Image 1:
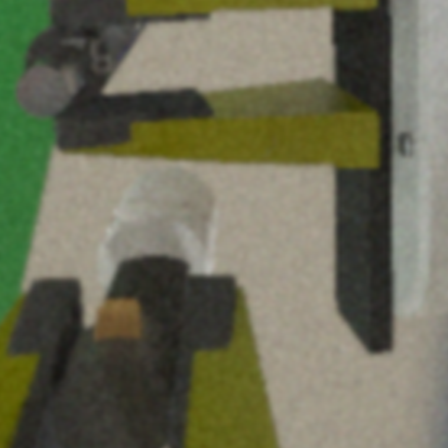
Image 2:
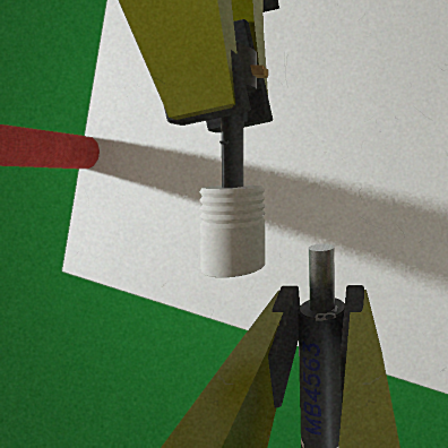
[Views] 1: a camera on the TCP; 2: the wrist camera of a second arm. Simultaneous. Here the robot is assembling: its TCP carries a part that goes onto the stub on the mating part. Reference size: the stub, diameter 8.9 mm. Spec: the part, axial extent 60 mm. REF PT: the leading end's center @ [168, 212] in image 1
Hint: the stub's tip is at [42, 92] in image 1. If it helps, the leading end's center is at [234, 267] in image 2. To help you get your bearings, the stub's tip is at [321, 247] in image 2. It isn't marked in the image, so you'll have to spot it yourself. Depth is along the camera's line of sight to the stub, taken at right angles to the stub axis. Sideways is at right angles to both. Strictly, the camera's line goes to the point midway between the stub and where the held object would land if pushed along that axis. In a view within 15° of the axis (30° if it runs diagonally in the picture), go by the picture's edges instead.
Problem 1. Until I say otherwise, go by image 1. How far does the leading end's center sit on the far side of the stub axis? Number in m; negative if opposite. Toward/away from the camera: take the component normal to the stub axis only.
0.0092
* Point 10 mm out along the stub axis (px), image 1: [28, 106]
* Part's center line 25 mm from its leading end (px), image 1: [151, 274]
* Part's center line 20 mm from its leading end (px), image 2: [233, 196]
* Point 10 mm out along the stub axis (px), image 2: [320, 218]
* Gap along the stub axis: 0.0003 m
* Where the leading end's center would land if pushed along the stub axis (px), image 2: [234, 268]
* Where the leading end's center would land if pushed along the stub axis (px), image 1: [168, 212]
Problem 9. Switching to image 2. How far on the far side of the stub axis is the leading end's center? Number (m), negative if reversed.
-0.0141
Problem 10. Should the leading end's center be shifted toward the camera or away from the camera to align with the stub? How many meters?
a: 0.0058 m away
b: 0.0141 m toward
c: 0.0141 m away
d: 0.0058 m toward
c
